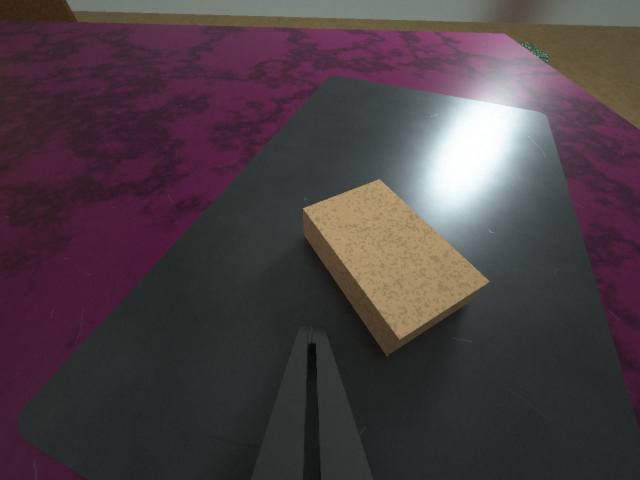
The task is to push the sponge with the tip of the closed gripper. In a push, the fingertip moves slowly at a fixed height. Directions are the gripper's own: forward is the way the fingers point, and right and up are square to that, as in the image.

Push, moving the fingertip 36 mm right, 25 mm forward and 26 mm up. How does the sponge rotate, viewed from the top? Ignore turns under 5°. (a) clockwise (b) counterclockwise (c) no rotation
c

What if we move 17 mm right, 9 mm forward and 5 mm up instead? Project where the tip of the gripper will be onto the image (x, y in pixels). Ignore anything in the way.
(338, 320)

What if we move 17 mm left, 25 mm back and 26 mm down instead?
(277, 406)
